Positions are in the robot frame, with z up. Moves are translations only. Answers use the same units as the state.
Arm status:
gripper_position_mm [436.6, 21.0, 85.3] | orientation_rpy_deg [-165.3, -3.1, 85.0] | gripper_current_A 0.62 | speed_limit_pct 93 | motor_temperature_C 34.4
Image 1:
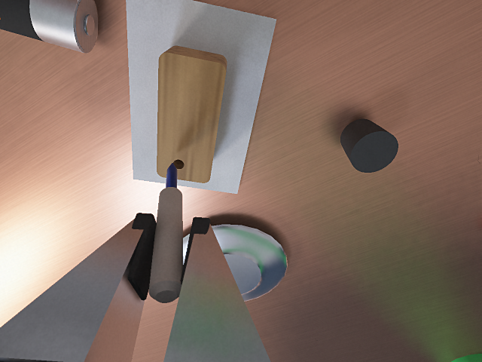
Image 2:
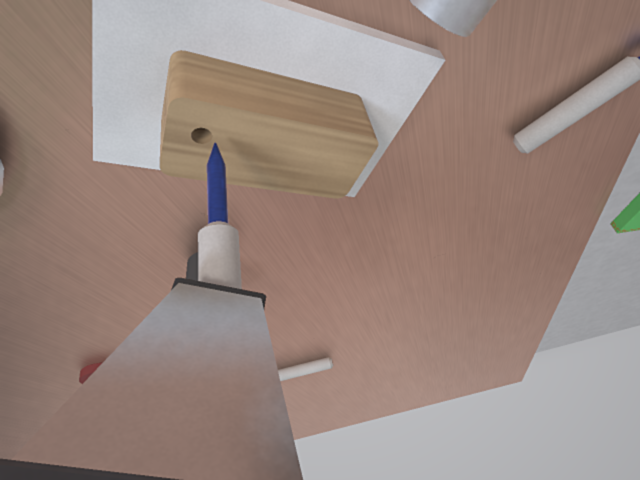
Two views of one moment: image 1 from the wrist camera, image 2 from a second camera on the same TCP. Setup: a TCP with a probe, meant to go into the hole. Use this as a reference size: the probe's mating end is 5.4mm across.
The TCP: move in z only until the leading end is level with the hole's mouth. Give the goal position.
[436.6, 21.0, 79.9]
